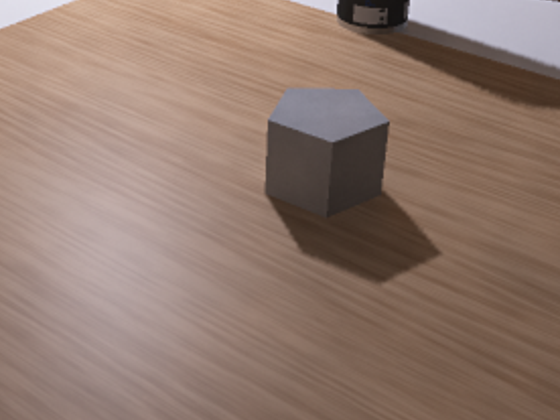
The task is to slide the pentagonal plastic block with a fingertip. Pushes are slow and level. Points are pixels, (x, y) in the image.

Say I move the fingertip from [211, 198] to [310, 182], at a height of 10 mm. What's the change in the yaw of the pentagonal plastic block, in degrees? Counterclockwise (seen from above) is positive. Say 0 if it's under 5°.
16
